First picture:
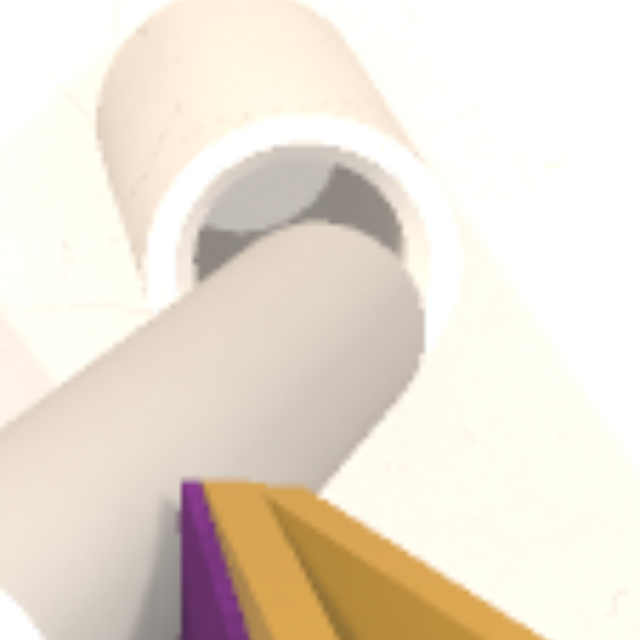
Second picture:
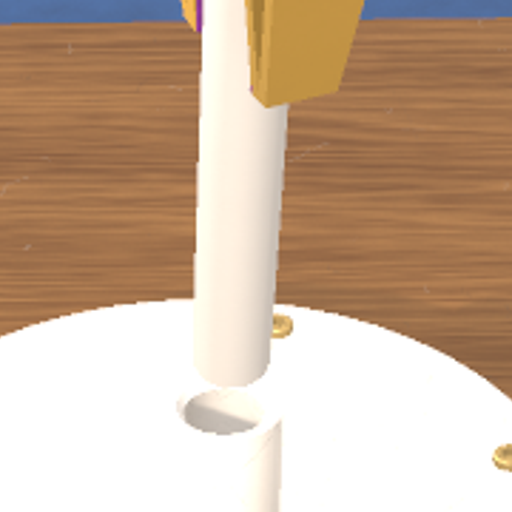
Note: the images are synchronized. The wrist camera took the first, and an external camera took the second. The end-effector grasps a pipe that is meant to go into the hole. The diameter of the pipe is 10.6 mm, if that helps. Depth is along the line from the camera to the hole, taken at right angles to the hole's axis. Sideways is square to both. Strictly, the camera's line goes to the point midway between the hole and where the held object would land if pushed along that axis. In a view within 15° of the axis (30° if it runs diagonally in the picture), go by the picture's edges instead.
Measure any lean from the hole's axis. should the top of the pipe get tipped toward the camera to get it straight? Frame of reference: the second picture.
no
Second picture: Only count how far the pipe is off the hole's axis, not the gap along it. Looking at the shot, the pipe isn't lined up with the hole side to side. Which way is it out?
Right
